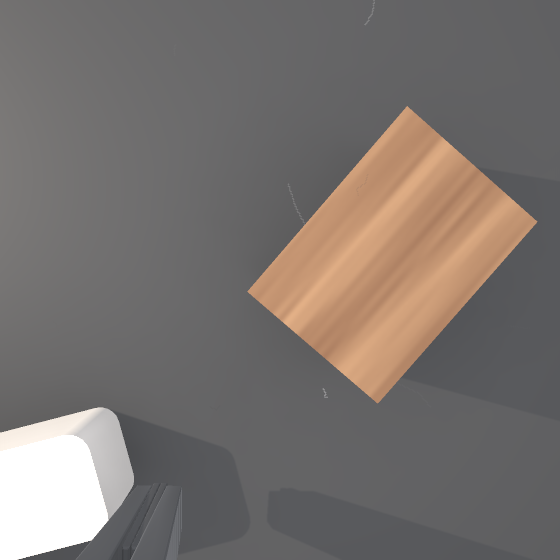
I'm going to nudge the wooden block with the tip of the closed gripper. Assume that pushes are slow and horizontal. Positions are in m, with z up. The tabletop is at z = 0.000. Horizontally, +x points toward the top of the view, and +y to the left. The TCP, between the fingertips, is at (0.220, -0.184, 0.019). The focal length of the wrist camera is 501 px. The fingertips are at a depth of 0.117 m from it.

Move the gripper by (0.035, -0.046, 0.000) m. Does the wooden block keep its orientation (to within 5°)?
No.
